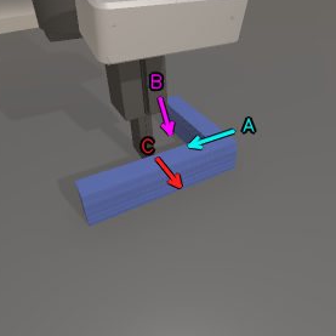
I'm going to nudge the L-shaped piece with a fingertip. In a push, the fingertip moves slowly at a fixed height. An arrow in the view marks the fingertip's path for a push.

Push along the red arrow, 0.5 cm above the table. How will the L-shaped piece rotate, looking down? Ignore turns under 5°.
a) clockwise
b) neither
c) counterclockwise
c
